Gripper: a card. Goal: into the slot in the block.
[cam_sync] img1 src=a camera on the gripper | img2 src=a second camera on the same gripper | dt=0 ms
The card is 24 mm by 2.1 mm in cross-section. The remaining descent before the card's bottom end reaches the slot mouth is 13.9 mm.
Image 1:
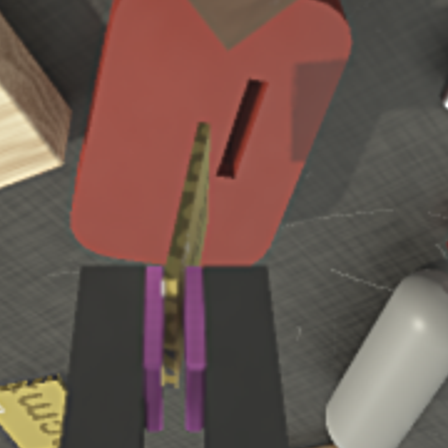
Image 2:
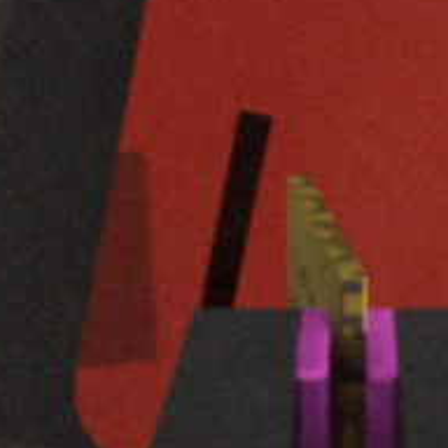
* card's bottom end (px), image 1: [203, 174]
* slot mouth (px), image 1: [241, 130]
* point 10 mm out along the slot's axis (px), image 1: [245, 169]
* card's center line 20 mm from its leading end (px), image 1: [184, 267]
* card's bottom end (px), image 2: [298, 285]
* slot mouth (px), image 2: [233, 221]
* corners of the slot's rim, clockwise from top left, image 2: [238, 109], [273, 116], [228, 331], [194, 324]
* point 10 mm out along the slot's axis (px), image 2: [226, 246]
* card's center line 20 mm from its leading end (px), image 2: [330, 359]
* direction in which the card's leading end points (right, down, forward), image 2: [-0.18, -0.18, 0.97]
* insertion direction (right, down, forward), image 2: [0.00, -0.16, 0.99]
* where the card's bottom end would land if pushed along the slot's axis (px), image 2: [302, 247]
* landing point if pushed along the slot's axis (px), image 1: [200, 119]

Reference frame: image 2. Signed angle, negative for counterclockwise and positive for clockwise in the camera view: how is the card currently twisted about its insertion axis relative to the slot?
-12°

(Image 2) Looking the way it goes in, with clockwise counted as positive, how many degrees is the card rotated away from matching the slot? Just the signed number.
-12

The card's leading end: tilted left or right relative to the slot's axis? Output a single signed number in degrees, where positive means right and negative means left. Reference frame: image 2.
-10

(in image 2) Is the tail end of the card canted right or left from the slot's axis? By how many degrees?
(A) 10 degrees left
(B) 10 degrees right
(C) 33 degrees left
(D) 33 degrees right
B

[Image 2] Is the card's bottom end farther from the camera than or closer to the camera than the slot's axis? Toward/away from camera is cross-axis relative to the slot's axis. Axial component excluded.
farther

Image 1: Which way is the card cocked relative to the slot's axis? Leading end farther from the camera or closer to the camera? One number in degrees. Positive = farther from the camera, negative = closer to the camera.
3

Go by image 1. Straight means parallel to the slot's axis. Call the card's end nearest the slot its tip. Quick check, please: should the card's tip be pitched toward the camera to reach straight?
Yes

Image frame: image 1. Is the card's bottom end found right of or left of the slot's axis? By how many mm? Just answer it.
7.6 mm left

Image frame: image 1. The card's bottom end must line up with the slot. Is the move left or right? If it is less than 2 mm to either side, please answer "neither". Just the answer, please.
right
